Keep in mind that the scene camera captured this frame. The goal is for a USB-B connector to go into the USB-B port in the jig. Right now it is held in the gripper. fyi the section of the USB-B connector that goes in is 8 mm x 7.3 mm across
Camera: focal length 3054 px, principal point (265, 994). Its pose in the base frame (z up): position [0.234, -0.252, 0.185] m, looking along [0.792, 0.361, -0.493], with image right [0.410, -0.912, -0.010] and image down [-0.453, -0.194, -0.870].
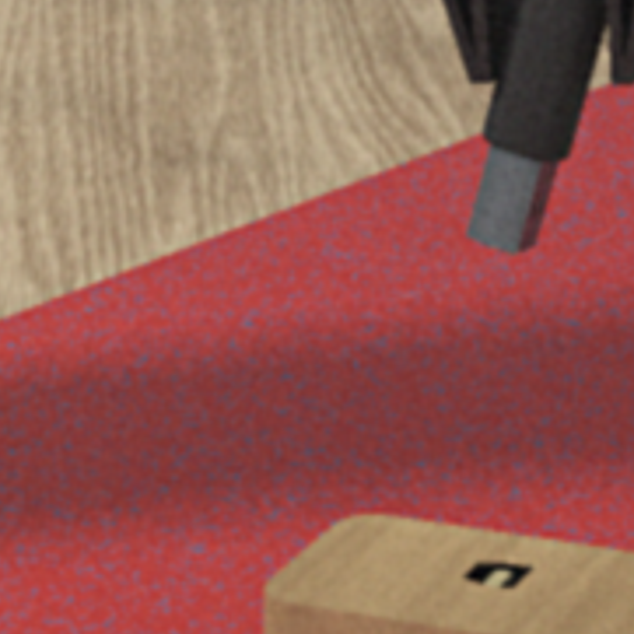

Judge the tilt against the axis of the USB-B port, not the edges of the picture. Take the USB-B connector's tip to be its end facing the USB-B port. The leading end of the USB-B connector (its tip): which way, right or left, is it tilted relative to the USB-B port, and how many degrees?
Left, 14°
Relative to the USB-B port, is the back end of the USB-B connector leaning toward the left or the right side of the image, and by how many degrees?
Toward the right side, 14 degrees
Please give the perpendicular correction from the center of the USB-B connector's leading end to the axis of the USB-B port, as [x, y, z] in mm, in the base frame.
[-3.0, -2.1, 0.0]
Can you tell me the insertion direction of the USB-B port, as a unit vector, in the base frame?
[0.00, 0.00, -1.00]
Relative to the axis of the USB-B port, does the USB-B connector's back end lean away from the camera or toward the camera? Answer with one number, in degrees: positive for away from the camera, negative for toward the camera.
2
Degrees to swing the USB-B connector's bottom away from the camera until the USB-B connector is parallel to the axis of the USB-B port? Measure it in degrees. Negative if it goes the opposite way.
2
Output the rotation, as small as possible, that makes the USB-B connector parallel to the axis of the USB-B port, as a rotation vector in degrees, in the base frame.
[-12, -7, 0]
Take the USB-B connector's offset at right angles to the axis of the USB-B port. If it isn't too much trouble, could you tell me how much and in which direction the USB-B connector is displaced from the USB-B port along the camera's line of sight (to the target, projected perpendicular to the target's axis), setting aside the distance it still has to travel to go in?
3.5 mm away from the camera
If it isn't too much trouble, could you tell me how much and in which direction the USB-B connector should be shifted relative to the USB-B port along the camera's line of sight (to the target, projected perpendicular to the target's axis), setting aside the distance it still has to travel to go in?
3.5 mm toward the camera
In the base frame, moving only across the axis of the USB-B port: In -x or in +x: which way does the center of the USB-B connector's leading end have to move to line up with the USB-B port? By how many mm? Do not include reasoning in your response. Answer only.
-x, 3.0 mm
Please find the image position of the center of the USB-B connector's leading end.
(498, 243)
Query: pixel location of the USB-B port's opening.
(497, 574)
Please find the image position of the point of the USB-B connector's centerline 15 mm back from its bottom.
(531, 124)
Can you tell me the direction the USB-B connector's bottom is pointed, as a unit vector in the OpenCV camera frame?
[-0.23, 0.86, 0.46]
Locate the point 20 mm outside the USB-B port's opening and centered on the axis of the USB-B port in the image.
(501, 426)
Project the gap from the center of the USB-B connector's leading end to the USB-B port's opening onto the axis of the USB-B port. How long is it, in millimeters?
42.6 mm
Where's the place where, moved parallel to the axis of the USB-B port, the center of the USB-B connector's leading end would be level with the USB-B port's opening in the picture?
(489, 563)
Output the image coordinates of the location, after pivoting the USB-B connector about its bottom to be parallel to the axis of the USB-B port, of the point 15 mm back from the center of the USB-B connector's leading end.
(502, 121)
